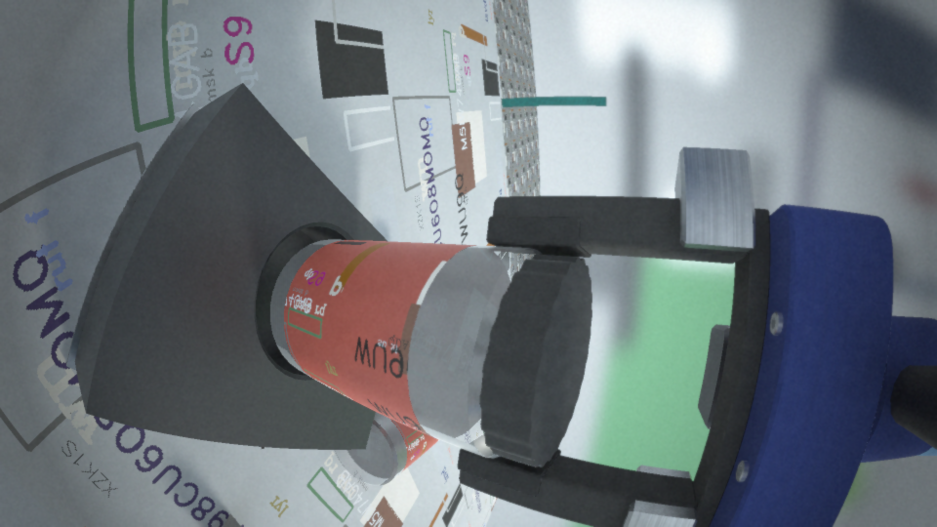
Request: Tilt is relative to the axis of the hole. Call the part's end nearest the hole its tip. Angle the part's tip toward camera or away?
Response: toward
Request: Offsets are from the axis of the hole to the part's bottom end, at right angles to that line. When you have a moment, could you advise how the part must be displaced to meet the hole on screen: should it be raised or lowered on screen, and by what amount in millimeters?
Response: Raised, 1.6 mm
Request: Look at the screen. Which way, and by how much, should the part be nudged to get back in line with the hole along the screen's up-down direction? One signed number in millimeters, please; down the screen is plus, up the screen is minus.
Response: -1.6 mm
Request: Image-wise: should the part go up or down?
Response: Up
